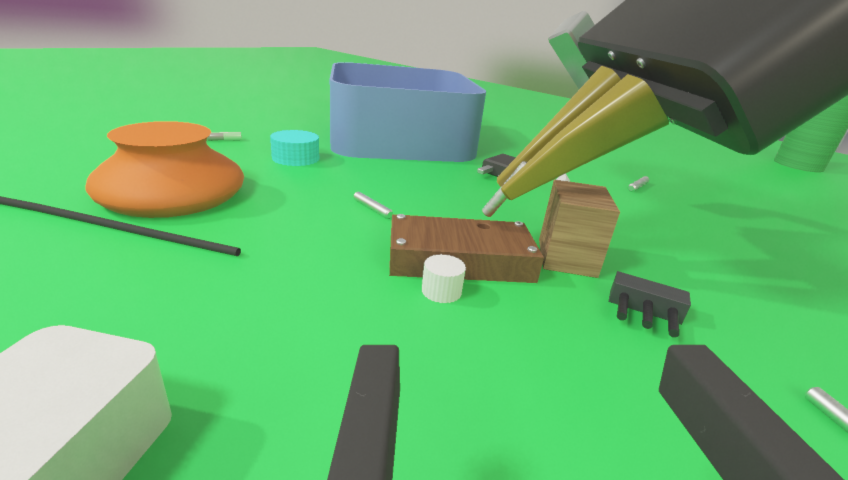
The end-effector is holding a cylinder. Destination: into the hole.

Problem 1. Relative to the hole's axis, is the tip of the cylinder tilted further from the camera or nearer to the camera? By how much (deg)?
further, 2°
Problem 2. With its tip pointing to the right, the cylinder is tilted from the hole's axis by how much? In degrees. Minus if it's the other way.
-28
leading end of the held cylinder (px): [485, 213]
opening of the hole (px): [483, 225]
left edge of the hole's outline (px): [477, 224]
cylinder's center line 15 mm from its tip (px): [501, 196]
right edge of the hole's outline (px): [490, 226]
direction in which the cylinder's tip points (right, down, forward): [-0.54, 0.67, 0.51]
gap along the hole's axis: 8.1 mm
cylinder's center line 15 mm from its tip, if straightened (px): [489, 191]
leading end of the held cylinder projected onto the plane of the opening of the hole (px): [483, 225]
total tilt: 28°
